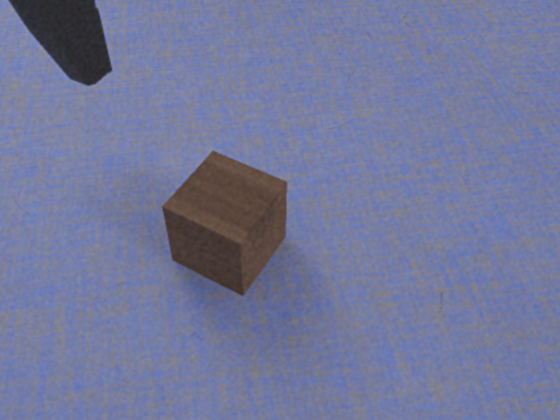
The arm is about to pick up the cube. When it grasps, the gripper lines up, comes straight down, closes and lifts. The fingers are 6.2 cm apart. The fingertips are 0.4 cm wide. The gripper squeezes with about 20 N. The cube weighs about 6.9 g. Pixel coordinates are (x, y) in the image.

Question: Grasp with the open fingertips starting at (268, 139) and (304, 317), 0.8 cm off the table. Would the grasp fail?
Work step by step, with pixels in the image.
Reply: Way in: clear.
The fingers overlap it by 1.5 cm from their tips.
They meet a corner or a slope.
That's too steep for friction to hold.
Answer: Yes.
